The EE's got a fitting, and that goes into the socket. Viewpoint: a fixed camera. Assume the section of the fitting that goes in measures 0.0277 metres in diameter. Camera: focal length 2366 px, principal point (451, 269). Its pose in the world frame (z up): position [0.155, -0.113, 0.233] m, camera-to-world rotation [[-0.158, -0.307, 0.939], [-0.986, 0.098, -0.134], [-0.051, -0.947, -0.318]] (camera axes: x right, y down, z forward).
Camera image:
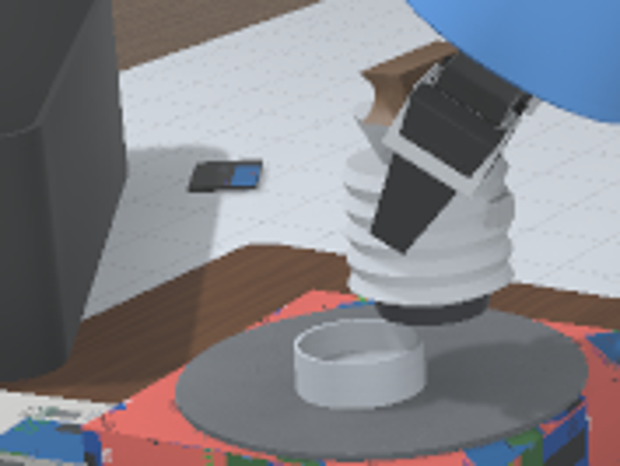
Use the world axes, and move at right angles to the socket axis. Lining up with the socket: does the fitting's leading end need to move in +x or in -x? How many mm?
Unclear from this view: somewhere between 13.0 mm -x and 3.0 mm -x. I'd look again from closer, or from another side.
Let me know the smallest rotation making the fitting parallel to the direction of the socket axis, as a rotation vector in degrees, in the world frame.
[0, -1, 0]
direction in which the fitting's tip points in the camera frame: [0.06, 0.95, 0.30]
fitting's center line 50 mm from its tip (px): (420, 105)
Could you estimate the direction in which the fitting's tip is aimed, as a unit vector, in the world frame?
[-0.02, 0.00, -1.00]
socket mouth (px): (358, 341)
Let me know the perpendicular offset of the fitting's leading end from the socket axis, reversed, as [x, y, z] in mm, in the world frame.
[-5.3, 19.1, 0.0]
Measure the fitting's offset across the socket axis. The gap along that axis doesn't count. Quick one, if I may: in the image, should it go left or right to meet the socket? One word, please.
left
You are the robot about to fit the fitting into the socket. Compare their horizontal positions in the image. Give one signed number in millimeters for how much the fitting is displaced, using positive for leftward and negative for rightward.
-18.3 mm
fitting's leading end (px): (433, 308)
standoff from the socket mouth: 4.4 mm
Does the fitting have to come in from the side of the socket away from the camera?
Yes
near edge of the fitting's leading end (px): (435, 325)
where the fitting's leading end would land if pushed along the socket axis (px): (434, 325)
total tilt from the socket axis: 1°
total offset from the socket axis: 19.8 mm
